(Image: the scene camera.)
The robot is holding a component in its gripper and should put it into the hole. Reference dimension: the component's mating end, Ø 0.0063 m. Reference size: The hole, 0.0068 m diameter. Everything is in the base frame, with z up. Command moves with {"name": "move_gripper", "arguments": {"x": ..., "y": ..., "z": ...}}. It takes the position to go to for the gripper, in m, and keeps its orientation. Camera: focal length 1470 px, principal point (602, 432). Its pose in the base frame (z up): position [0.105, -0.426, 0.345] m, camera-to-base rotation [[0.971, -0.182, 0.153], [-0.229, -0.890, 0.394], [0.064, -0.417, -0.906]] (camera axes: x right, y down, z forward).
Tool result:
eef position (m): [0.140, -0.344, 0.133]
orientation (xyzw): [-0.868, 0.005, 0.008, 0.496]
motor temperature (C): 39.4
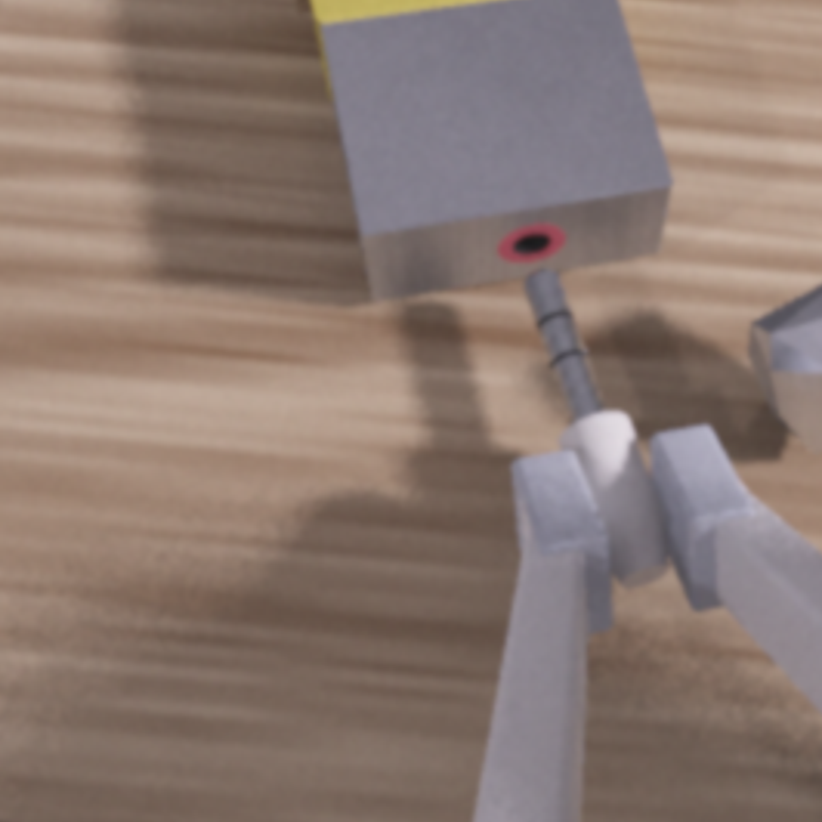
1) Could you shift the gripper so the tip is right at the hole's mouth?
{"name": "move_gripper", "arguments": {"x": 0.140, "y": -0.338, "z": 0.134}}
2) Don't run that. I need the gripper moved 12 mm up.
{"name": "move_gripper", "arguments": {"x": 0.140, "y": -0.344, "z": 0.145}}
